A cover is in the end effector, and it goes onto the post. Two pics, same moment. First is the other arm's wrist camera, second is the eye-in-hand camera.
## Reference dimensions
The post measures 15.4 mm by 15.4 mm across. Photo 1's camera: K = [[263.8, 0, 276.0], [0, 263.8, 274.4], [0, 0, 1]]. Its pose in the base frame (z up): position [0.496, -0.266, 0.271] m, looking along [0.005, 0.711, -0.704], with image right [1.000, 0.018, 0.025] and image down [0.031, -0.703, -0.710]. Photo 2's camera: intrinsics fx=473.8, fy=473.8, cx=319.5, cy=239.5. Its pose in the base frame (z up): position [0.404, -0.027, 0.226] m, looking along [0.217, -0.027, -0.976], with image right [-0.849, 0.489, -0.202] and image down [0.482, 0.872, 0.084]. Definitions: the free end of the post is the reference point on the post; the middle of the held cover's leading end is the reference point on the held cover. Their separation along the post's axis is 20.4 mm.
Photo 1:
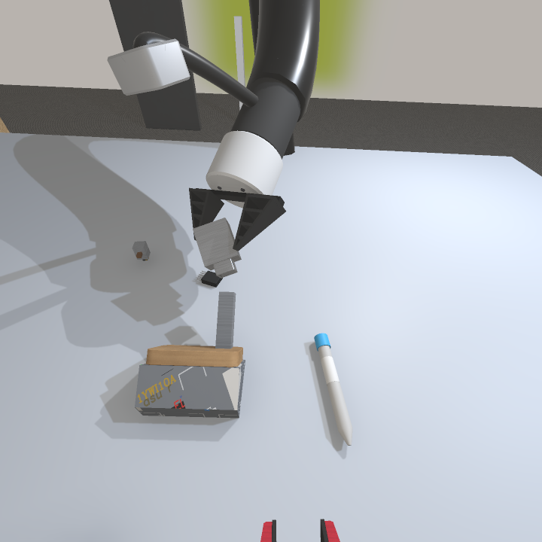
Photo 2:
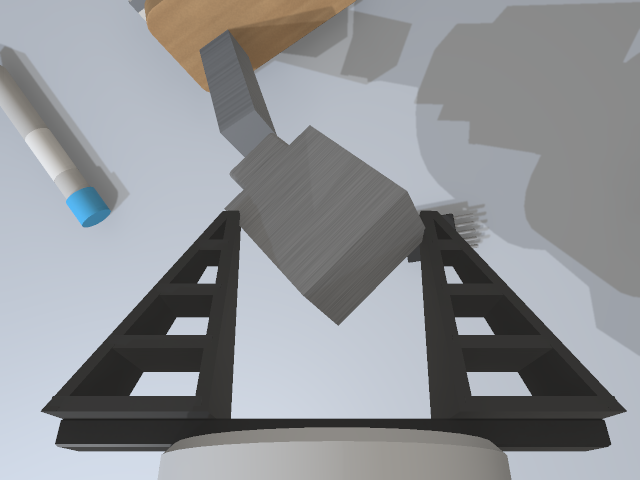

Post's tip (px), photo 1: (227, 292)
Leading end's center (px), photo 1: (227, 273)
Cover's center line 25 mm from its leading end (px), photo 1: (220, 253)
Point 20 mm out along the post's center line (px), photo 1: (228, 274)
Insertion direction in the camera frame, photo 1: [-0.03, 0.98, -0.17]
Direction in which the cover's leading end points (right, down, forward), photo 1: [0.34, 0.93, -0.16]
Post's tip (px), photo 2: (249, 134)
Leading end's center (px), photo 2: (265, 170)
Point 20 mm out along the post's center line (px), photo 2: (260, 170)
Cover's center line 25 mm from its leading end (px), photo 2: (304, 204)
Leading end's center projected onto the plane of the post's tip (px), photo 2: (253, 133)
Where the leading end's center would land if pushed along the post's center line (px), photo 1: (226, 292)
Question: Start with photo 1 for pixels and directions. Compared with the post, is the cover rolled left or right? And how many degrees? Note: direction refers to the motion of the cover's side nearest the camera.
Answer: Left, 2.7°
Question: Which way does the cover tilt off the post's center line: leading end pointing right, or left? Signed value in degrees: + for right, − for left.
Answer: 21.0
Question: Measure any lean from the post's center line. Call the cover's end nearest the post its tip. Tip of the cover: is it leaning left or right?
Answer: Right.
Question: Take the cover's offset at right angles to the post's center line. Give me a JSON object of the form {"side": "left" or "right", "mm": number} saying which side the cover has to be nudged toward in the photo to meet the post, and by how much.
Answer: {"side": "right", "mm": 1.5}
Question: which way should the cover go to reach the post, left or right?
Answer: right
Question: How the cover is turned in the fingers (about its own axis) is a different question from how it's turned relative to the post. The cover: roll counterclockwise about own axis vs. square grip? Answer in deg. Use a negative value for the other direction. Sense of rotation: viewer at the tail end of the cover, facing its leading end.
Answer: 30.4
